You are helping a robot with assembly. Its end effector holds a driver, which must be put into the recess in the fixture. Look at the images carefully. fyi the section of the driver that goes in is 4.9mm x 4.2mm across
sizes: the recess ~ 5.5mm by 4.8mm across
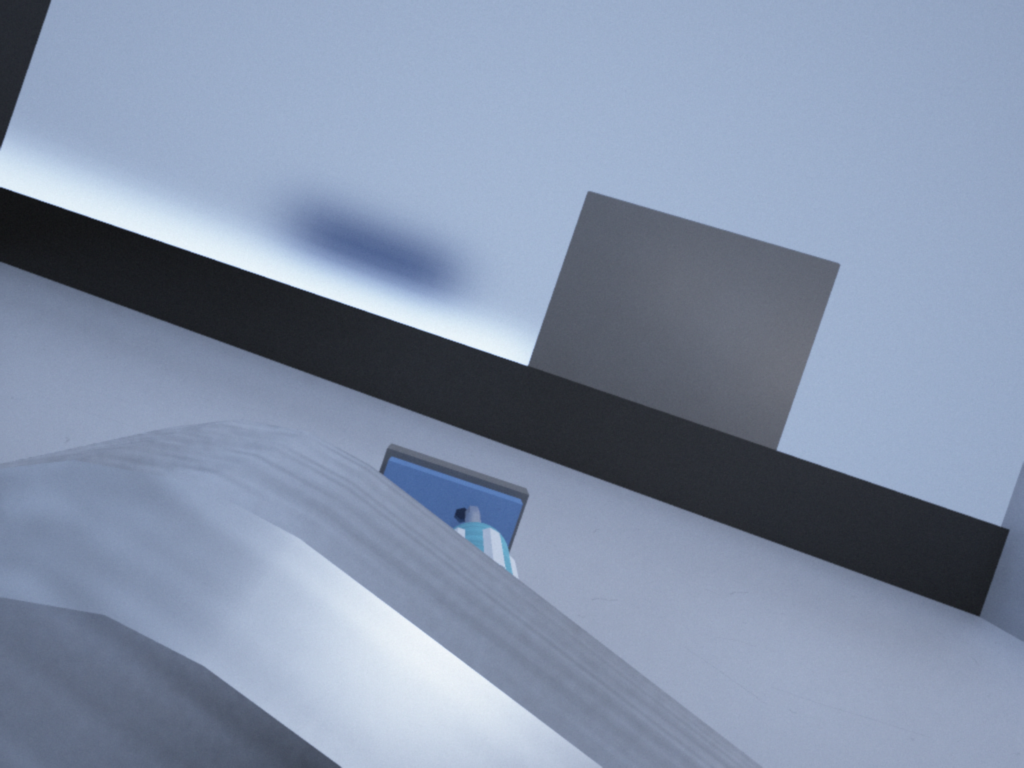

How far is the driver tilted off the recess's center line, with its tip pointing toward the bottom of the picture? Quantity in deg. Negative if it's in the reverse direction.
0.0

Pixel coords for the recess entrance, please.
(462, 515)

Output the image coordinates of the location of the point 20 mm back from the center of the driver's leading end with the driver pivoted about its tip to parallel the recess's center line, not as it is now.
(473, 526)

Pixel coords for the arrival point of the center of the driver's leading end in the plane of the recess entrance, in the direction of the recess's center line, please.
(472, 509)

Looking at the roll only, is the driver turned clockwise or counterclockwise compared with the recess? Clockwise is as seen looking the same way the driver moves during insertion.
Clockwise

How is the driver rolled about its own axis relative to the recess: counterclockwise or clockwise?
Clockwise

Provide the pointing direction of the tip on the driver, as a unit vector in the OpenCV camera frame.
[-0.06, -0.03, 1.00]

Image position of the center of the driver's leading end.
(472, 512)

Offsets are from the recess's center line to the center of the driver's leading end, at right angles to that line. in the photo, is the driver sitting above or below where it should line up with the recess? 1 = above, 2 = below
1

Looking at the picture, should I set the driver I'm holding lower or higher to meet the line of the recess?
lower

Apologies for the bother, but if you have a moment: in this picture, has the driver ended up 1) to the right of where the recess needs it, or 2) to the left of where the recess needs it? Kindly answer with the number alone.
1

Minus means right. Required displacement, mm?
3.6 mm

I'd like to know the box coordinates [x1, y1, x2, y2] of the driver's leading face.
[465, 505, 479, 518]
